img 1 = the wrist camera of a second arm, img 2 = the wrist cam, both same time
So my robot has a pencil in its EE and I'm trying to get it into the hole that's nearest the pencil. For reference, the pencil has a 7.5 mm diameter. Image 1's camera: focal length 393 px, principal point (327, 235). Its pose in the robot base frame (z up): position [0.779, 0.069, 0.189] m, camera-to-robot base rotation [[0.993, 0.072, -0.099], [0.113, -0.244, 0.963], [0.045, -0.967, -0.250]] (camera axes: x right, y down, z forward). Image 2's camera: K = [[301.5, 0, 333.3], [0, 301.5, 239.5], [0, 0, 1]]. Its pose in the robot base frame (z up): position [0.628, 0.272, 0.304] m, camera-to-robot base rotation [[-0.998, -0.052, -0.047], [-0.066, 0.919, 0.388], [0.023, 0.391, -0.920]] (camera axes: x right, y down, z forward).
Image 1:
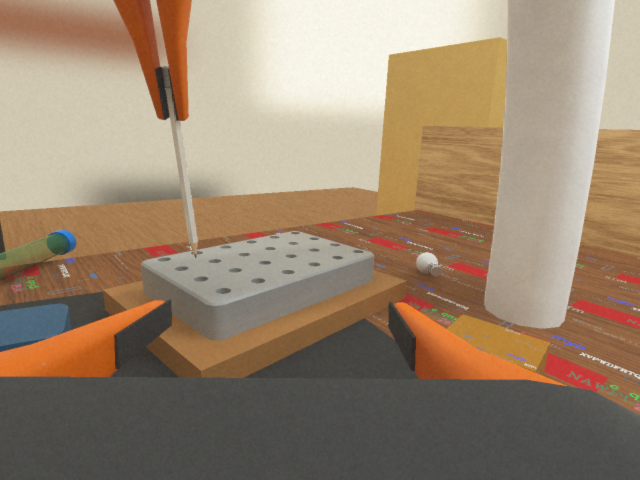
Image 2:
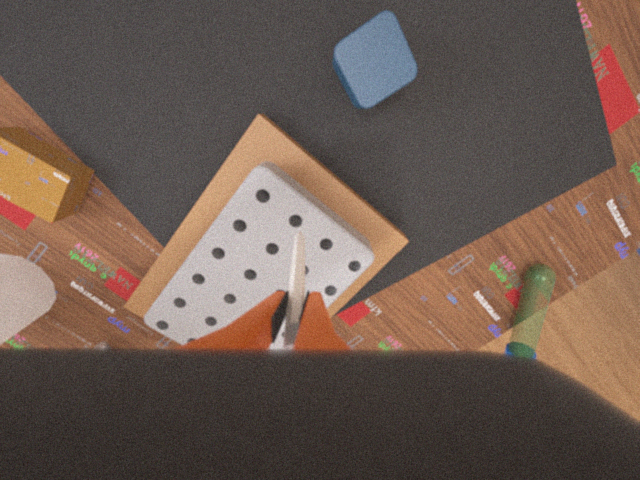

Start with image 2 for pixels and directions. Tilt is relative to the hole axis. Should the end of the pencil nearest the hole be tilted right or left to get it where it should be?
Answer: right
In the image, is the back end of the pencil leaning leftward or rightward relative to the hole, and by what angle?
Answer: Rightward, 2°
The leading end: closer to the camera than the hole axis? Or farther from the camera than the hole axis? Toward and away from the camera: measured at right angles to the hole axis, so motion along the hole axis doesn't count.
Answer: farther
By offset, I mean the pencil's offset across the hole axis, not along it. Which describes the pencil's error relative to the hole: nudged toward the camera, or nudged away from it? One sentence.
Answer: It's nudged away from the camera.
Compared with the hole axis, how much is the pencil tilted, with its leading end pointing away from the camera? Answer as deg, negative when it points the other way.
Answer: +6
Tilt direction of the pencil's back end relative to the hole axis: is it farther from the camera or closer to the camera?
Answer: closer
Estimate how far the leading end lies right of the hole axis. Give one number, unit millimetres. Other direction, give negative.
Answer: +5.6
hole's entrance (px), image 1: (201, 278)
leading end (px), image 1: (195, 257)
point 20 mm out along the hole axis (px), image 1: (200, 255)
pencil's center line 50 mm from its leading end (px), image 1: (186, 197)
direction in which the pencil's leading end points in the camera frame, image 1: [0.03, 0.94, 0.33]
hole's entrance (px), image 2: (295, 221)
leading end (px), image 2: (300, 232)
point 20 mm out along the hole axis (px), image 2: (293, 229)
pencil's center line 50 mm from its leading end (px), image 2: (298, 254)
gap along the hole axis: 16.7 mm
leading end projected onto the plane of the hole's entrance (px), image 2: (301, 224)
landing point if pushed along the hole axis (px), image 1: (196, 277)
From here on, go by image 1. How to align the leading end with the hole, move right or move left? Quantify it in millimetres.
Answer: right, 3.4 mm
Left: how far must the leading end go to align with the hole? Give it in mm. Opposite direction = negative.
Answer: -3.4
